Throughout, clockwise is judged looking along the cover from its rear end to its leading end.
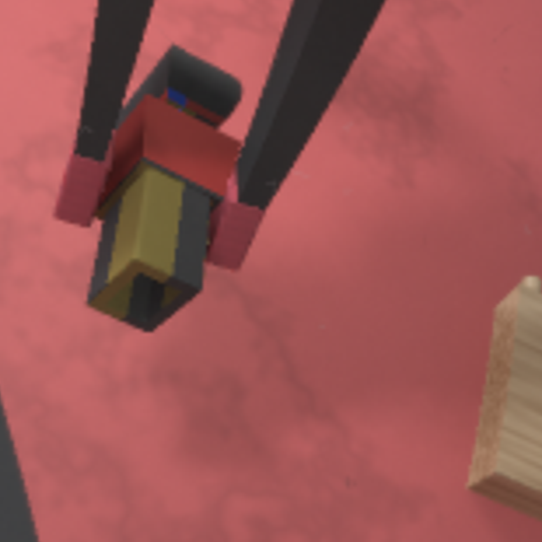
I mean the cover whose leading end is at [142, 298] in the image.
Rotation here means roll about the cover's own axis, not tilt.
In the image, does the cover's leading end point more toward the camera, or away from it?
toward
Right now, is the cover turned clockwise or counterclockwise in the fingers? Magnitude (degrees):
15° counterclockwise
